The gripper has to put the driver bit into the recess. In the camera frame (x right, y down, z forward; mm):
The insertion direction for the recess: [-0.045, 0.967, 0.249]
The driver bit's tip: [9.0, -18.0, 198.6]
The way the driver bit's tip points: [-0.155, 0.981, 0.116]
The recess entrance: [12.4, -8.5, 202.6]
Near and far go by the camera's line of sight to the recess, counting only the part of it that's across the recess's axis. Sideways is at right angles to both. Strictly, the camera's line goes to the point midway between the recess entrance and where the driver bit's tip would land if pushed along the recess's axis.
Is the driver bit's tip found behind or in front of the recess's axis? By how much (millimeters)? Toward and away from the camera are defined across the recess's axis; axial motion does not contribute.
1.8 mm in front
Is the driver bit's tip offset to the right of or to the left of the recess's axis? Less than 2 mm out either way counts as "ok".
Left
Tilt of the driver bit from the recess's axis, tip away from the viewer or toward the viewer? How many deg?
8° toward
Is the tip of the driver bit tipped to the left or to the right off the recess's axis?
Left
